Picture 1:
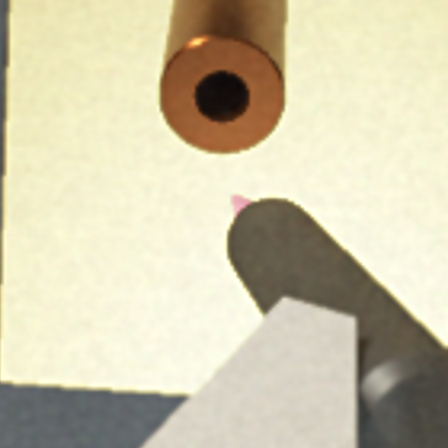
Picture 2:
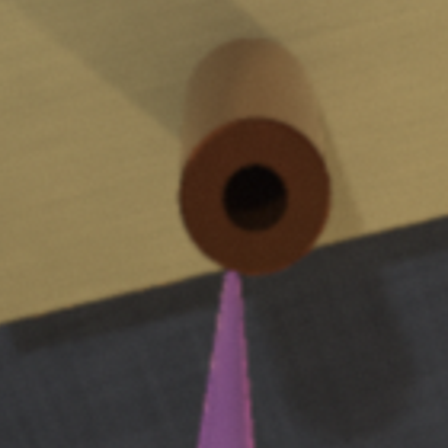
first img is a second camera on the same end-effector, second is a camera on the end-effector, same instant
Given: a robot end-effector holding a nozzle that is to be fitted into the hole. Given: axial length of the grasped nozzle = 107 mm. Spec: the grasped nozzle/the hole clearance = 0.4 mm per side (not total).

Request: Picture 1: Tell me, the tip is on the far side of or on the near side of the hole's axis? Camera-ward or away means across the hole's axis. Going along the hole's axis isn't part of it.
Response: Far side
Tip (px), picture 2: [232, 276]
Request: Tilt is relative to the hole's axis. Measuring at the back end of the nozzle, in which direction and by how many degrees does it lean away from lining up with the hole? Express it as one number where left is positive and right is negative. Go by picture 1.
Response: -6°
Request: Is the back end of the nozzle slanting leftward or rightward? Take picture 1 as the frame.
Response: It slants rightward.
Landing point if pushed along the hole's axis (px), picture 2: [230, 196]
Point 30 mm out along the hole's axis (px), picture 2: [260, 289]
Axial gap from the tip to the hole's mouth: 27 mm
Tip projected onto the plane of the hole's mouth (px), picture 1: [241, 104]
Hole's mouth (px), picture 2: [255, 198]
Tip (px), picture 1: [235, 198]
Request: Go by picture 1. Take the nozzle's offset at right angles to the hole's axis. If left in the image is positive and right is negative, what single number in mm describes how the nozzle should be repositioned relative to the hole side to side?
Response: +2 mm
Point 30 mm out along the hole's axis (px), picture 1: [212, 203]
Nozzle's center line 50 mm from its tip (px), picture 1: [295, 272]
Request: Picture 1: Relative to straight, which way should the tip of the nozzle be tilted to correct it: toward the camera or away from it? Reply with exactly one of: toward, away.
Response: toward
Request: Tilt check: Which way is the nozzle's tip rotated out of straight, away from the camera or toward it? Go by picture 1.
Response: The tip is rotated 17° away from the camera.
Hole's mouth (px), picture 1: [222, 96]
